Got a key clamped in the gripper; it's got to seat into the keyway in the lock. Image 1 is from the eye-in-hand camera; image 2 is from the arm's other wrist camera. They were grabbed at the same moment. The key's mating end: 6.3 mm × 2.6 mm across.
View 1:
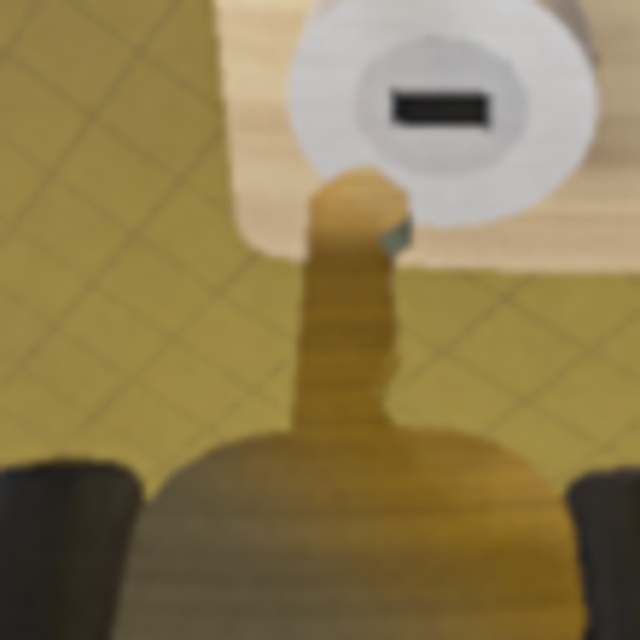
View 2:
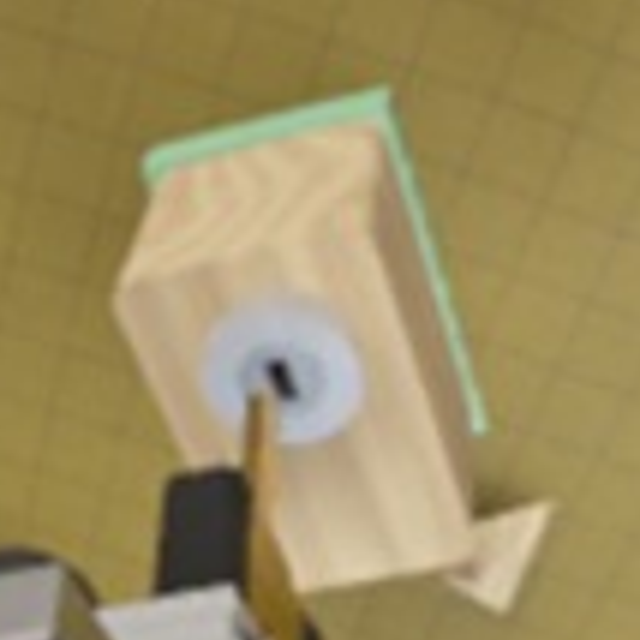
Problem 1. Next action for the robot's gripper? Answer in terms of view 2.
Tilt the key's back end 5 degrees left and 5 degrees closer to the camera, pivoting on its tip. Shift the key 2 mm right and 4 mm farther from the camera. Then push it straight in.

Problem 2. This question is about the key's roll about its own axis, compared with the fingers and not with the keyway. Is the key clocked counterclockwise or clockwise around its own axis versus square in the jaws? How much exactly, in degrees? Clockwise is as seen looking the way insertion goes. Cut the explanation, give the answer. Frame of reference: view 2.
counterclockwise, 3 degrees
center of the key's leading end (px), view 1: (361, 183)
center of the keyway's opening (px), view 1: (440, 109)
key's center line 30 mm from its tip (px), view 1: (352, 546)
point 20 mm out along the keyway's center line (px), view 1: (411, 303)
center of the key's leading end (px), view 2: (265, 395)
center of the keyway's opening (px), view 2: (282, 380)
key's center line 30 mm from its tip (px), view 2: (255, 575)
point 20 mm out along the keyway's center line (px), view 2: (265, 475)
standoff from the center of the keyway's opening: 9 mm
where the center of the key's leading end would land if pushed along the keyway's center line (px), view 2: (273, 354)
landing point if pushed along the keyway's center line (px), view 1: (379, 103)

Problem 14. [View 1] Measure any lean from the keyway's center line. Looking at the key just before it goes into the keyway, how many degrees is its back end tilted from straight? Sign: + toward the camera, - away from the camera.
+3°
